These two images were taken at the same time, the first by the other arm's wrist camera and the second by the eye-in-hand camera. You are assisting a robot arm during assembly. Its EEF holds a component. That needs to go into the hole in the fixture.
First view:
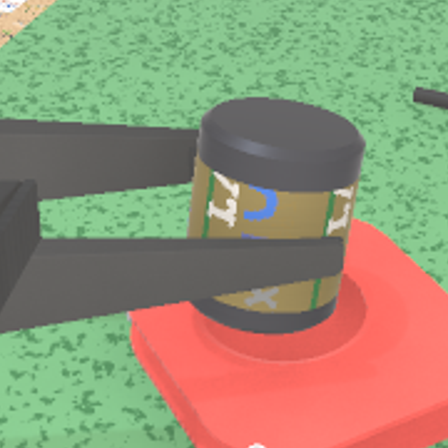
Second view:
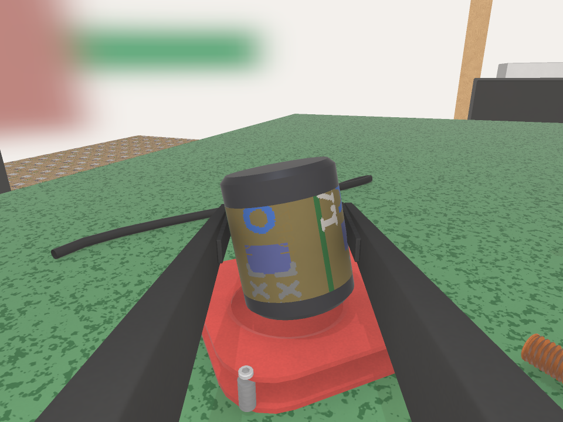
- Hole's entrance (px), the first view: [283, 302]
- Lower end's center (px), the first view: [257, 298]
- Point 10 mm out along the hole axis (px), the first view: [284, 270]
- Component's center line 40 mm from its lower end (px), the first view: [281, 144]
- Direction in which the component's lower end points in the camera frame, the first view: [-0.15, 0.91, 0.38]
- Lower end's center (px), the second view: [300, 295]
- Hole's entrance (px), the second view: [286, 298]
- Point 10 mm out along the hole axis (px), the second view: [286, 274]
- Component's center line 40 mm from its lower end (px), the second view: [279, 182]
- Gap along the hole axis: 5.4 mm
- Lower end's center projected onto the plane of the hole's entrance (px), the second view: [300, 309]
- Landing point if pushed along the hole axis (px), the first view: [258, 316]

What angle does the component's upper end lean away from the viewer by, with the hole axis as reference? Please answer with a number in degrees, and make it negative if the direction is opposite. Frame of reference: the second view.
8.9

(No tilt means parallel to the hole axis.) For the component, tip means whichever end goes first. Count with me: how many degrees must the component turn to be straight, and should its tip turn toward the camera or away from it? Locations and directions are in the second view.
8.9 degrees, away from the camera.

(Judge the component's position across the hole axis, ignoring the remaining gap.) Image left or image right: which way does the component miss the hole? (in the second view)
Image right

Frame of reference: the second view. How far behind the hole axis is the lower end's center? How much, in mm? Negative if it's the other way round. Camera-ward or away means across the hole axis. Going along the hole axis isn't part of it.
-6.7

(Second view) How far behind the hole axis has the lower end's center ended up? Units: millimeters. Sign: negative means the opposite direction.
-6.7
